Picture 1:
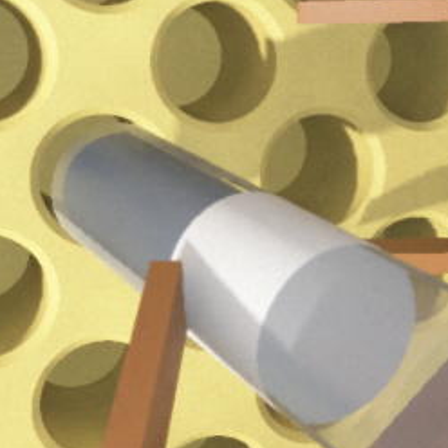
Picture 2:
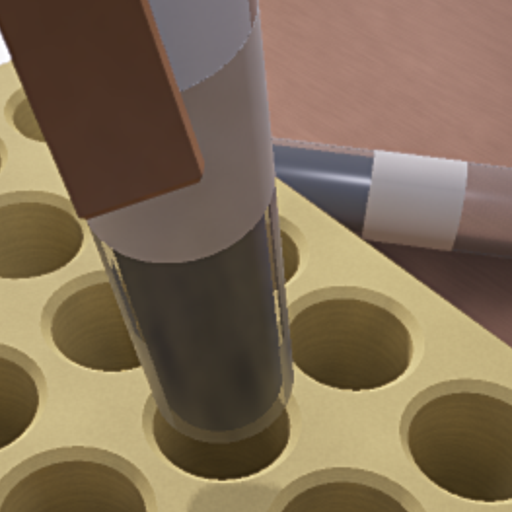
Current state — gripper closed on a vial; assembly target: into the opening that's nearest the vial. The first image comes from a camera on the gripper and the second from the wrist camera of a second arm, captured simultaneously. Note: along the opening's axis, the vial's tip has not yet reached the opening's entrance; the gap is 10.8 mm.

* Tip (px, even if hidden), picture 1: (113, 185)
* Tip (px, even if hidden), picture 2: (223, 381)
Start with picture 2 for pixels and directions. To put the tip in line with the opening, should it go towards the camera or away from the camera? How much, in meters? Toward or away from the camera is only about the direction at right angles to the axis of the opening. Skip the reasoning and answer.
0.0000 m
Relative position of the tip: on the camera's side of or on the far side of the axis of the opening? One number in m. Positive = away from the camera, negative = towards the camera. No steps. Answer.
0.0000
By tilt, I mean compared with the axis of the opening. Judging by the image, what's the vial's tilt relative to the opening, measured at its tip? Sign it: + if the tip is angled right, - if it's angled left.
7°
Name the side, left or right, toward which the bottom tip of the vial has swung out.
right
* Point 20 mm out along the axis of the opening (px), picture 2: (223, 347)
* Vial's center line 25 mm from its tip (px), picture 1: (164, 219)
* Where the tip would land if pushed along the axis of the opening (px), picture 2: (222, 418)
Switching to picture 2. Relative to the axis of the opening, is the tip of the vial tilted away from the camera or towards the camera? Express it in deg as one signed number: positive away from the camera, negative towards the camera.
12
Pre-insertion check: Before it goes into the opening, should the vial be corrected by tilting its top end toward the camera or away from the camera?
Its top end should be tilted 12° away from the camera.
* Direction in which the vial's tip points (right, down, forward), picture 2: [0.10, 0.43, 0.90]
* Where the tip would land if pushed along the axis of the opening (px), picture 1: (104, 177)
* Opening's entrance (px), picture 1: (104, 177)
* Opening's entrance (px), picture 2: (222, 418)
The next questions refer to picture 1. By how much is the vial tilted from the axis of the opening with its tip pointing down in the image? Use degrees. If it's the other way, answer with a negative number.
-7
